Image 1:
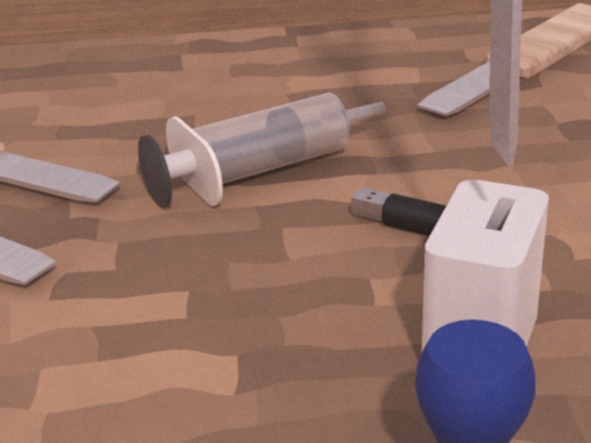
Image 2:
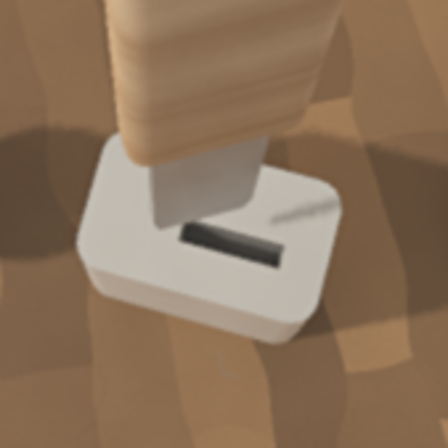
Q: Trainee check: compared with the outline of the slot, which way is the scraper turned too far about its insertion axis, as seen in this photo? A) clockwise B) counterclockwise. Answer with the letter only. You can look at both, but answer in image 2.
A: B
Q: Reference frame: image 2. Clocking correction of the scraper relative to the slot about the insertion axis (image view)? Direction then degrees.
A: CW 31 deg
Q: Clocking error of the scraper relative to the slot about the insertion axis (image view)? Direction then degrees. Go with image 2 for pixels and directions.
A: CCW 31 deg
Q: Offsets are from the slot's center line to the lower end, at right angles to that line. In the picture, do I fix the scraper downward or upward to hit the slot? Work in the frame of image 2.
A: Fix it downward in the picture.
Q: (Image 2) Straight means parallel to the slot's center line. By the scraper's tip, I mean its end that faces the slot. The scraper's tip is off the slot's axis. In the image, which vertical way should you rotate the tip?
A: Up
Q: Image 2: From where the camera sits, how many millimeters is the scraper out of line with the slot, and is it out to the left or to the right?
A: 5.7 mm, to the left
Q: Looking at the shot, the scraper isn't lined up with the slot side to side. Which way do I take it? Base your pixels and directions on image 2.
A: Right
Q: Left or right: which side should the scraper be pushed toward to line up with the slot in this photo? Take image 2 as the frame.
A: right
